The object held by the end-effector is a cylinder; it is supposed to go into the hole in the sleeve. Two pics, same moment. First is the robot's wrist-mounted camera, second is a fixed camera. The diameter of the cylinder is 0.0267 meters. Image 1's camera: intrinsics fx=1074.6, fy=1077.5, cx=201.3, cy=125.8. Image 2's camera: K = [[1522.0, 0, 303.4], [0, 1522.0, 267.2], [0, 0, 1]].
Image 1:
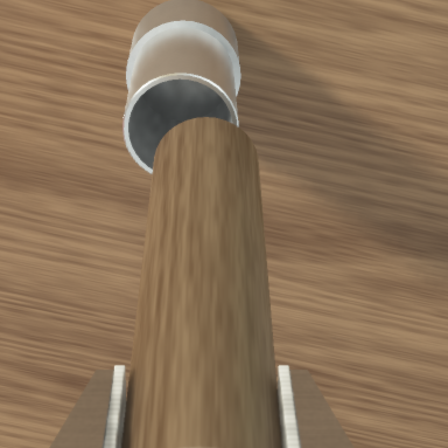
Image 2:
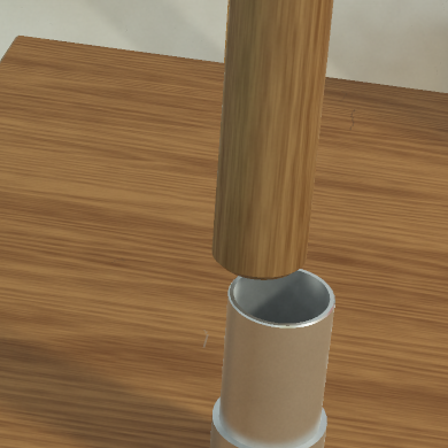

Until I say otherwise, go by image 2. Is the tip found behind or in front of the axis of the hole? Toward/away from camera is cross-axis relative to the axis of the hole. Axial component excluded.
behind
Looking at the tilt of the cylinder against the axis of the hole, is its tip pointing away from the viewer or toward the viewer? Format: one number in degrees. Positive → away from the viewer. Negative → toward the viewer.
-4
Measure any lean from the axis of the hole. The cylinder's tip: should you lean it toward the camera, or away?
away
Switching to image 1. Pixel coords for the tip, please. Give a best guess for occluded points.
(206, 161)
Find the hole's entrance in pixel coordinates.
(180, 129)
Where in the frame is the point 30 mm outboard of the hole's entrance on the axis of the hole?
(178, 174)
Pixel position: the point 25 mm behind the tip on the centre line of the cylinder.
(205, 209)
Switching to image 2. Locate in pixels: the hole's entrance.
(281, 294)
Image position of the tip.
(258, 259)
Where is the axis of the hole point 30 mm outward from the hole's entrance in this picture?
(290, 204)
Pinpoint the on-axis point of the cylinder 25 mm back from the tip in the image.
(265, 180)
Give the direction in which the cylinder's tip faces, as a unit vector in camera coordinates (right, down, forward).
[-0.09, 0.87, 0.49]
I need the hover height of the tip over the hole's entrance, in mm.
7.9 mm
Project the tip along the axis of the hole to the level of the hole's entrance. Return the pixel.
(256, 282)
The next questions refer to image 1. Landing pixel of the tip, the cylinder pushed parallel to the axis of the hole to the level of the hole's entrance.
(206, 150)
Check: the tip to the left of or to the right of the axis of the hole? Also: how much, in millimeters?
right, 6.8 mm
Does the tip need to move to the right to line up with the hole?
no
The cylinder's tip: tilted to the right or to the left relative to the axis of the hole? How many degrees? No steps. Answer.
right, 1°
